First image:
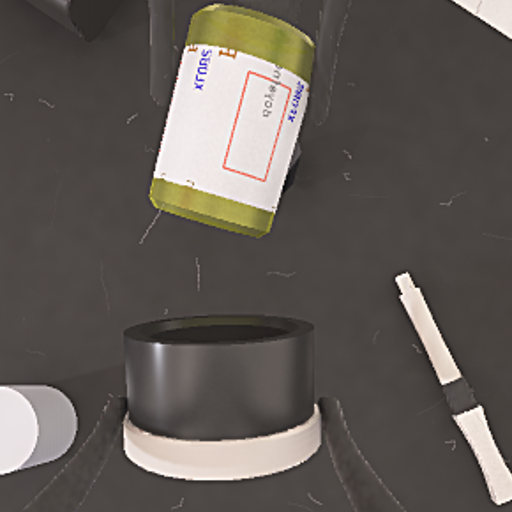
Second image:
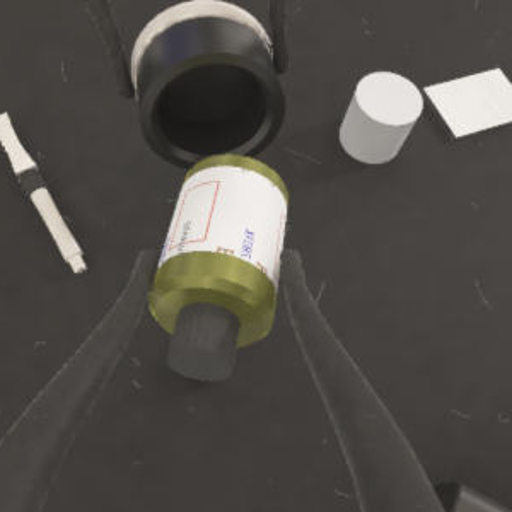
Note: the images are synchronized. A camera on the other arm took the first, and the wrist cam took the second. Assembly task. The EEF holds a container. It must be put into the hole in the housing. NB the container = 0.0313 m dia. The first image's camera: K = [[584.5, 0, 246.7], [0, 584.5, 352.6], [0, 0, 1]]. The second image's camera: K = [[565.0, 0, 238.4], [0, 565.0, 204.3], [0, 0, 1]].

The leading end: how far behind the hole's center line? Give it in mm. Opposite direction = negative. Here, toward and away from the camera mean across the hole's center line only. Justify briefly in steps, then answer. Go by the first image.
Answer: The first image: leading end at (207, 222), hole at (219, 327)
The second image: leading end at (236, 189), hole at (213, 117)
Let g be the gap along the axis, d the offset away from the first image's camera, and s the offset to the right in the first image
s ≈ -2.0 mm
In the first image it looks 26.8 mm out along the axis: 0.99 g + 0.16 d = 26.8
In the second image it looks 22.4 mm out along the axis: 0.62 g + 0.78 d + 0.02 s = 22.4
Solving: g = 25.7 mm, d = 8.3 mm
Final answer: 8.3
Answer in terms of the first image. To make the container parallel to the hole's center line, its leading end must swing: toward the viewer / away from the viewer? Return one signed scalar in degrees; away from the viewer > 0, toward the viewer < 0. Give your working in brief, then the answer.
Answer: If it were straight, the container would be seen about 91° from end-on
It's seen about 88° from end-on
Its tail end leans 91 - 88 = 3° toward the viewer, so its leading end points away from the viewer
Final answer: -3
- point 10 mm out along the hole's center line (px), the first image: (218, 287)
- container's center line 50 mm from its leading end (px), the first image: (263, 11)
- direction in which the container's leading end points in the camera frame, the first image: [-0.28, 0.93, 0.23]
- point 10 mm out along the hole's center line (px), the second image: (217, 137)
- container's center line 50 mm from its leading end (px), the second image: (205, 335)
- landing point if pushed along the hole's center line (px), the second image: (223, 134)
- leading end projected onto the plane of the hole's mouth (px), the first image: (211, 323)
